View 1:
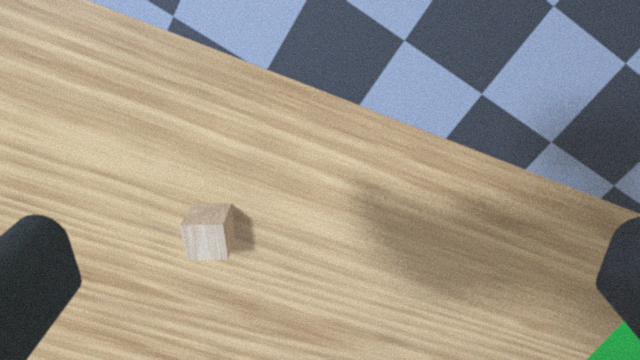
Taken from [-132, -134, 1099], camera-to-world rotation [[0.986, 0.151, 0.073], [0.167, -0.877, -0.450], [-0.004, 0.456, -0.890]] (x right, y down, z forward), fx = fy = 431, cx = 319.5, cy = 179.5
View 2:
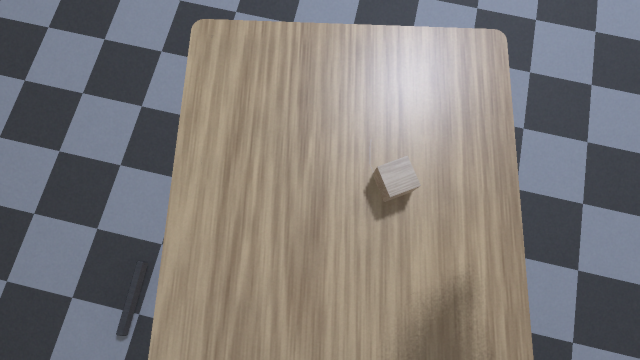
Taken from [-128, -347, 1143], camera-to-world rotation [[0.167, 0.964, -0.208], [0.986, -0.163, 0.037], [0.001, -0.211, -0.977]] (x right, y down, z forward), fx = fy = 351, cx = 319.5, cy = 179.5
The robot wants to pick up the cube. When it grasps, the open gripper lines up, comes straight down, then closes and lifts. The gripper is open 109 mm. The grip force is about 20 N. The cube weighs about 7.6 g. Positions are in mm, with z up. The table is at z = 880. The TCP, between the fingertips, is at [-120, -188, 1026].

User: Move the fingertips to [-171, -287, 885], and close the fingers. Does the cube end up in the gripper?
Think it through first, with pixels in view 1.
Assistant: Open fingertips: [122, 230] and [305, 231]
Their height above the table: 5 mm
Way in: clear.
The fingers overlap it by 18 mm from their tips.
Width at the pads: 23 mm
Once gripped, the pads press on it head-on.
Weight: about 7.6 g
Center of mass: [209, 231], 5 mm horizontally from the middle of where it's gripped
The pads can hold that.
Answer: Yes

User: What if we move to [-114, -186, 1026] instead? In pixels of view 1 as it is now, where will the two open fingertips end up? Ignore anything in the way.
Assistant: [106, 250] and [628, 251]
